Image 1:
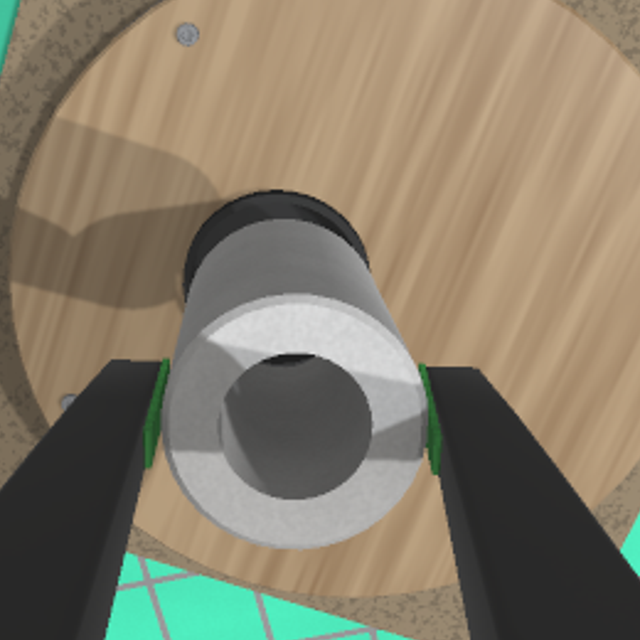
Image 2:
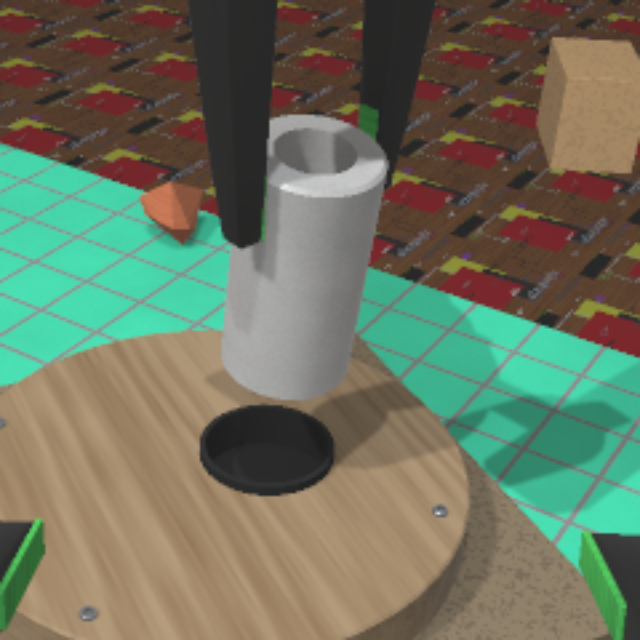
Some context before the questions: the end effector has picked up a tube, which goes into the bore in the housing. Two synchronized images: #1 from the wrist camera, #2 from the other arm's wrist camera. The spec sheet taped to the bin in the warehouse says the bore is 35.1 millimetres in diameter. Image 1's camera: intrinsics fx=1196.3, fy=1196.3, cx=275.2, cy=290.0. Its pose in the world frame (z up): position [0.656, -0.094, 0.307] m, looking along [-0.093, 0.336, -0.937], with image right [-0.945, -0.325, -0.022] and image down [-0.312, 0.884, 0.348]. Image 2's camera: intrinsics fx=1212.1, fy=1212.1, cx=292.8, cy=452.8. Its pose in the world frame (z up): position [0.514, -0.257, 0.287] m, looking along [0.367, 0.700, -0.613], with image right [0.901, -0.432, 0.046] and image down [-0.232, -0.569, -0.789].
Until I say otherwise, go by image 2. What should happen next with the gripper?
Swing the tube's tail end 4.1° left and 7.4° farther from the camera, pivoting on its leading end. Shift the tube 4 mm left and 6 mm farther from the camera. Then slide it straight in.
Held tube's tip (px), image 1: (282, 314)
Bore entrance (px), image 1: (276, 285)
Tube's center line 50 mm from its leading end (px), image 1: (292, 400)
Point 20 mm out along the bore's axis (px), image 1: (274, 321)
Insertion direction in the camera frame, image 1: [0.02, -0.35, 0.94]
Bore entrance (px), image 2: (267, 444)
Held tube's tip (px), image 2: (285, 356)
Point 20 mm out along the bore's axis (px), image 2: (269, 385)
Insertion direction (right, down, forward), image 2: [-0.05, 0.79, 0.61]
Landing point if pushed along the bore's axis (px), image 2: (279, 458)
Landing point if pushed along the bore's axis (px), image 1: (285, 252)
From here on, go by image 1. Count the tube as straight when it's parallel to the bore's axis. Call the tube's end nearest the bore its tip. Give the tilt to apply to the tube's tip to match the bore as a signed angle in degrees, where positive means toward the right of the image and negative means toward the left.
+2.0°
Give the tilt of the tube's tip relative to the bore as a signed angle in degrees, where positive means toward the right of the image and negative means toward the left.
-2.0°
